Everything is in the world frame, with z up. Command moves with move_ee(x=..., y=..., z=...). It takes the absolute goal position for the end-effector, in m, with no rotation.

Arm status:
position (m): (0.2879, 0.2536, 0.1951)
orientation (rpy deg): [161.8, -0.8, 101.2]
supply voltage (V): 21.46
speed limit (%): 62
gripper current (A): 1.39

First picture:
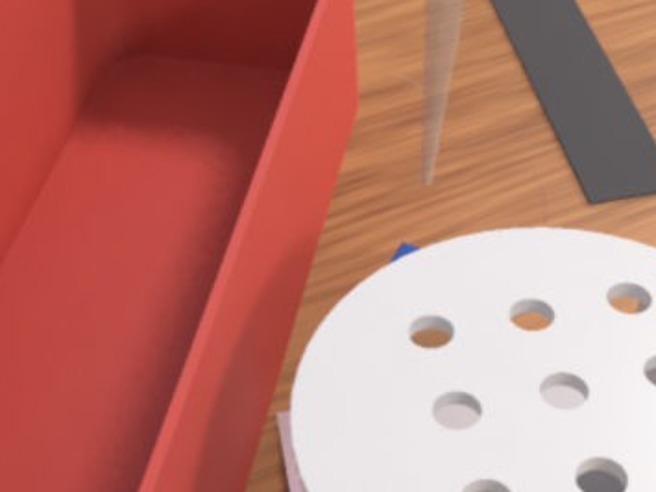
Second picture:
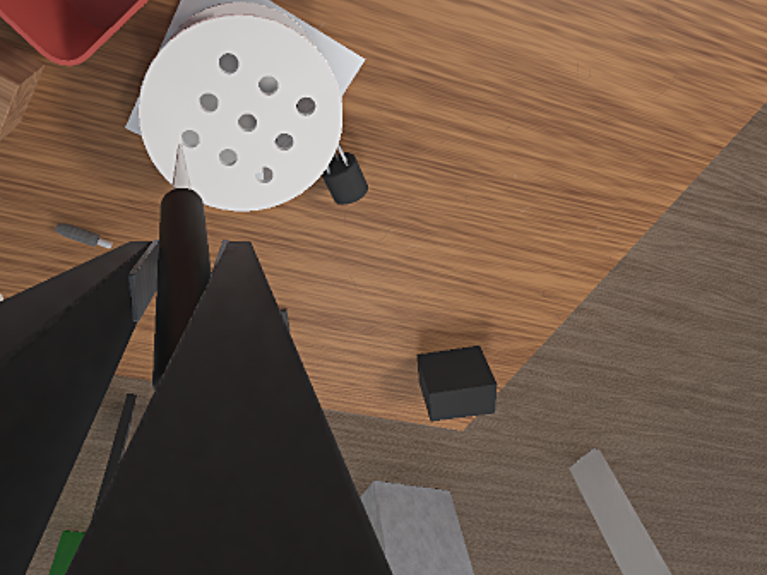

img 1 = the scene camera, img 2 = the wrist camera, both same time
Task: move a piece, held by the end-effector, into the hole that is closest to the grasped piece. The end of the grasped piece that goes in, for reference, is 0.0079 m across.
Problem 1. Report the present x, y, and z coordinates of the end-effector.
(0.2879, 0.2536, 0.1951)
